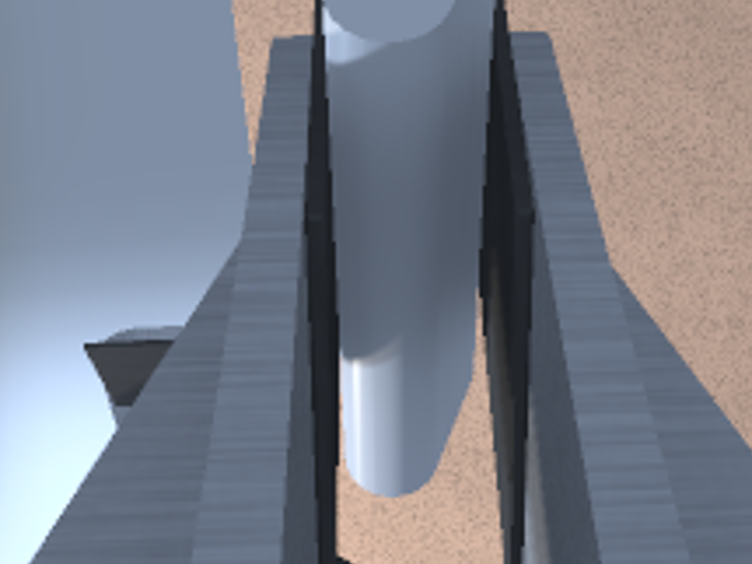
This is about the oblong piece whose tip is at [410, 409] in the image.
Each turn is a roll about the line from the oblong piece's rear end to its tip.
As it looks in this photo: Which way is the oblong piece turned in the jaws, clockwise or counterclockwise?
Clockwise

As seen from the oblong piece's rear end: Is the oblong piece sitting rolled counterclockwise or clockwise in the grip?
Clockwise

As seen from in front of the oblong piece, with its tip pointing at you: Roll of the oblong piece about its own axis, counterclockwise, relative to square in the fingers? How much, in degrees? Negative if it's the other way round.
22

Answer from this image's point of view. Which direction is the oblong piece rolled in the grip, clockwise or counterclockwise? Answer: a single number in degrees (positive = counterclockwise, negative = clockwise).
-22
